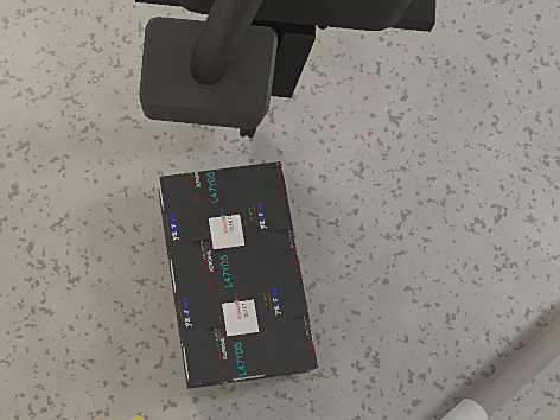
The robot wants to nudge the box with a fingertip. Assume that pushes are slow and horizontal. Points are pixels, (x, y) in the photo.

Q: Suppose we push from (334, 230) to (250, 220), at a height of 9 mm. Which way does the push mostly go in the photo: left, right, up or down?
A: left

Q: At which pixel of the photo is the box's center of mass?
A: (234, 275)

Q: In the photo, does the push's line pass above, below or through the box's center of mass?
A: Above it

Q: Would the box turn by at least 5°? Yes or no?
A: Yes
